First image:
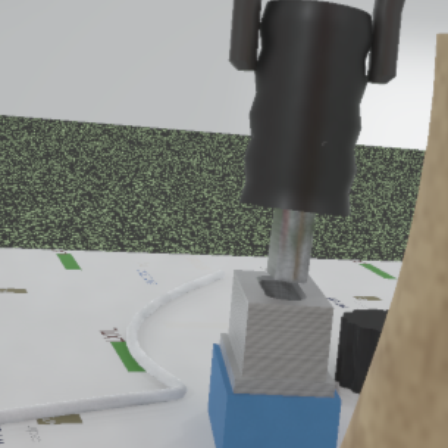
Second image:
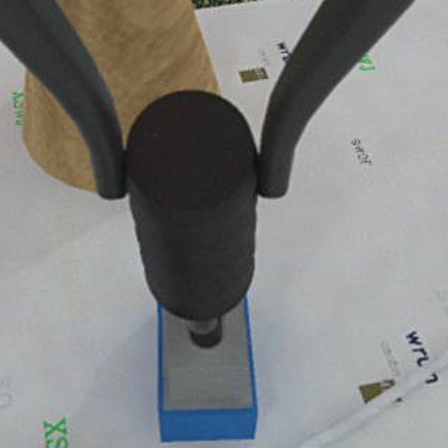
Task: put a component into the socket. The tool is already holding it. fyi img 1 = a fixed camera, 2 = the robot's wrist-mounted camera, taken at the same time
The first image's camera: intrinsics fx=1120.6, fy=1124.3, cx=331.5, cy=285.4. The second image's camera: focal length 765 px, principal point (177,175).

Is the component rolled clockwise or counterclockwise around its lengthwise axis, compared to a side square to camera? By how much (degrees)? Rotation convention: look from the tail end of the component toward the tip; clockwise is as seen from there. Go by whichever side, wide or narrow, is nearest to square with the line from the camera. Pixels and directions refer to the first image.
7.5° counterclockwise

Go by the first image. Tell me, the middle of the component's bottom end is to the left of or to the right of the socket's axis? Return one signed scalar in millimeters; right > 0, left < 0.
+1

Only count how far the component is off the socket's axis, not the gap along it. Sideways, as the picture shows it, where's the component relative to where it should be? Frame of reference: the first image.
Too far right

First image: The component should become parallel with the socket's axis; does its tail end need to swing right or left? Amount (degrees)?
1.5° left

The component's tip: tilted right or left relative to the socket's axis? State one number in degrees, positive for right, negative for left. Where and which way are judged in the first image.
-1.5

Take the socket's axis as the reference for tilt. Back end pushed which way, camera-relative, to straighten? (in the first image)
Toward the camera.

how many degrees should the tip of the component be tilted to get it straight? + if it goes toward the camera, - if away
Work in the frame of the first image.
-6.2°

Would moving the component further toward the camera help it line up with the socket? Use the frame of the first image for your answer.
No

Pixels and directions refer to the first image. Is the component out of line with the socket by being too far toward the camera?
Yes
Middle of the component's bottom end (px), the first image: (286,277)
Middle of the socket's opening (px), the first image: (280,287)
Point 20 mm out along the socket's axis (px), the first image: (288,212)
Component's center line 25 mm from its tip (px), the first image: (297,181)
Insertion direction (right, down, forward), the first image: [-0.10, 0.97, 0.20]
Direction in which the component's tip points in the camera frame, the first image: [-0.12, 0.99, 0.09]
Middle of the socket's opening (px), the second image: (204,302)
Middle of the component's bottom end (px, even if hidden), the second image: (201,290)
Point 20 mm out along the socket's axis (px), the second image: (205,263)
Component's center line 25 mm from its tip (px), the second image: (197,248)
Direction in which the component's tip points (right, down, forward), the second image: [0.06, 0.56, 0.83]
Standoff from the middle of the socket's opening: 3 mm
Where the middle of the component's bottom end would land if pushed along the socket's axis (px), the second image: (201,296)
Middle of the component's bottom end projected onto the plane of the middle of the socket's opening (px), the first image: (285,289)
